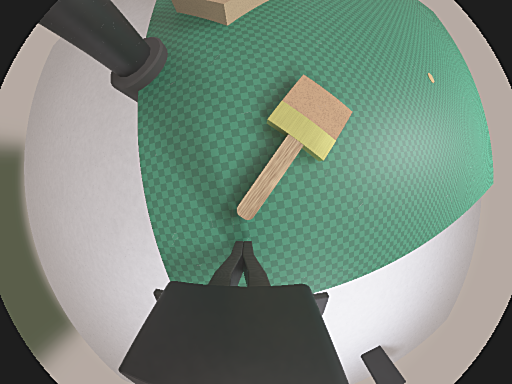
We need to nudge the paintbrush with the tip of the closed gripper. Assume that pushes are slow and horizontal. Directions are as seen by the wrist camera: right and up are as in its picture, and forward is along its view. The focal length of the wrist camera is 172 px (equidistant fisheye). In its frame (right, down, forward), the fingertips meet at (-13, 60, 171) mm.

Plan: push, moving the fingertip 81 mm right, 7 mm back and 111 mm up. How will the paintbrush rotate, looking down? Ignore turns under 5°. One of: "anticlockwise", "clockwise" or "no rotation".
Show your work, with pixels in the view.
The push goes from (243, 250) to (322, 143).
In the view, it goes mostly up.
The center of mass is at (300, 133).
The push's line passes right of the center of mass.
Pushing up, right of the center of mass, turns it counterclockwise.
Answer: anticlockwise
